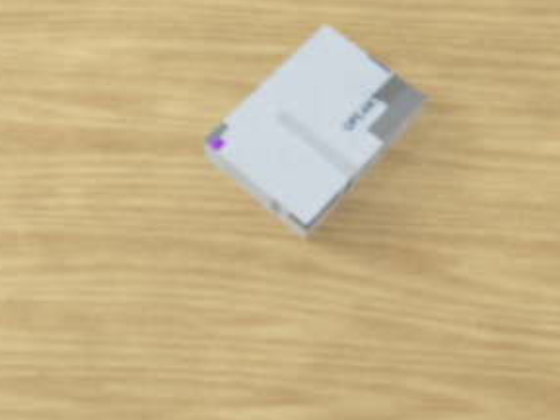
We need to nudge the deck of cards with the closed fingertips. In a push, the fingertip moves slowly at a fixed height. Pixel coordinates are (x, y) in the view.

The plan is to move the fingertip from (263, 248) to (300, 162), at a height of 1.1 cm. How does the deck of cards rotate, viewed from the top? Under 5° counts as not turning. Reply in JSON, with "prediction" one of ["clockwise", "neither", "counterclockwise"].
{"prediction": "neither"}
